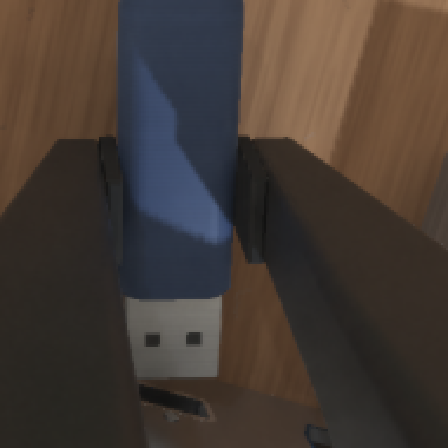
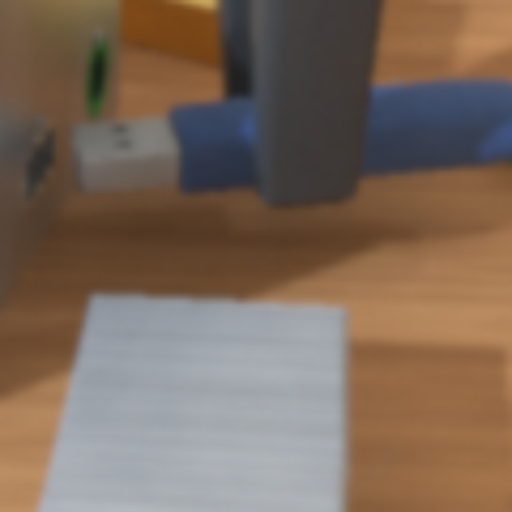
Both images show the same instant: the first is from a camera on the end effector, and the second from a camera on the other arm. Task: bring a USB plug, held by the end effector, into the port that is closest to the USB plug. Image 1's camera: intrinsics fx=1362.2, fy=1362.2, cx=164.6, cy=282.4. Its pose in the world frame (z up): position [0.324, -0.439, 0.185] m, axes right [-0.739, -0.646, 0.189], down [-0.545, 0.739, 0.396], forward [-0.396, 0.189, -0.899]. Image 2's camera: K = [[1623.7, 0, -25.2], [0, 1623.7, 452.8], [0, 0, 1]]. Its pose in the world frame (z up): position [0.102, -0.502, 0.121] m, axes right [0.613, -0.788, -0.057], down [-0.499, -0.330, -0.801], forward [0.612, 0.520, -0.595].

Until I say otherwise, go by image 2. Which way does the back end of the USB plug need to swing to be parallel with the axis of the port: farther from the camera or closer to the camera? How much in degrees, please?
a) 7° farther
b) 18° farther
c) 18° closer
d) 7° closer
c
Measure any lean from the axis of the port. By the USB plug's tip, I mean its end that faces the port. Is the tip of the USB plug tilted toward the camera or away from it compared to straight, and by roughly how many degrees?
Toward the camera, 18°
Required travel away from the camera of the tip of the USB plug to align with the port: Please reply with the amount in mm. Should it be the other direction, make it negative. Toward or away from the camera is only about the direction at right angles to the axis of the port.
-0.4
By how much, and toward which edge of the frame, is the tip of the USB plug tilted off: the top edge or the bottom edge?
11° toward the bottom edge
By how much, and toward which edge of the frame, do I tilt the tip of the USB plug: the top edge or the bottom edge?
11° toward the top edge
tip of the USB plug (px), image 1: (170, 370)
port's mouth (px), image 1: (162, 398)
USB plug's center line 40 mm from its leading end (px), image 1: (179, 69)
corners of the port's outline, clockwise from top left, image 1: (115, 377), (202, 401), (210, 419), (121, 395)
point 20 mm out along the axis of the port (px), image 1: (221, 263)
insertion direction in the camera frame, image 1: [-0.37, 0.88, 0.31]
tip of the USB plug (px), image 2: (75, 159)
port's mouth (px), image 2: (39, 163)
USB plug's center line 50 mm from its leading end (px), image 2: (490, 120)
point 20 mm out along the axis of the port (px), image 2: (202, 179)
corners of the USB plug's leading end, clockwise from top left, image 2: (70, 124), (78, 159), (80, 195), (72, 158)
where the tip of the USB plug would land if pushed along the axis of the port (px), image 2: (41, 155)
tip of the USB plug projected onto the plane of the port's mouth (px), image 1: (158, 399)
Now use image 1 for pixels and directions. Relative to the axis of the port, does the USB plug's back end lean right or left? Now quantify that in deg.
left, 19°
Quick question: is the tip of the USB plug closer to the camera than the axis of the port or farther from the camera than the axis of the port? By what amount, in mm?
closer, 0.8 mm
